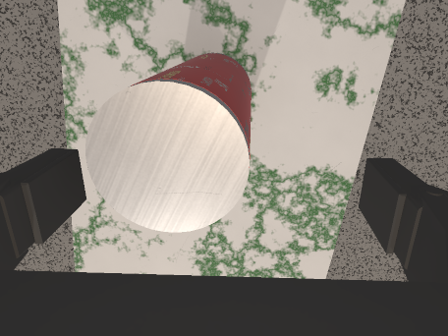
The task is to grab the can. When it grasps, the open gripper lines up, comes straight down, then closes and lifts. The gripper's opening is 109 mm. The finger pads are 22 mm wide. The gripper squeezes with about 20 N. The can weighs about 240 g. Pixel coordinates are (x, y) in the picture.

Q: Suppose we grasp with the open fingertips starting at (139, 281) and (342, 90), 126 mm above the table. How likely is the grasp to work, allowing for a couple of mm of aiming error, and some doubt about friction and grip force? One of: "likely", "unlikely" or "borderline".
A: borderline
